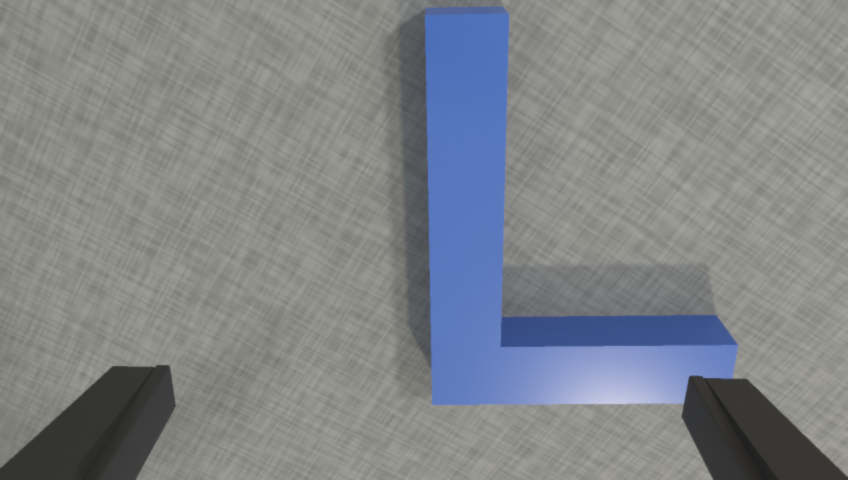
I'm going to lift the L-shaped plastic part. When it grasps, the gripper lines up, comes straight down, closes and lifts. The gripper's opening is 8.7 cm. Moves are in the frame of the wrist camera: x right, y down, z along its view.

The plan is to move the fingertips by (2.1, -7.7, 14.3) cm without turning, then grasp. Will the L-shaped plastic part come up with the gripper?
Yes
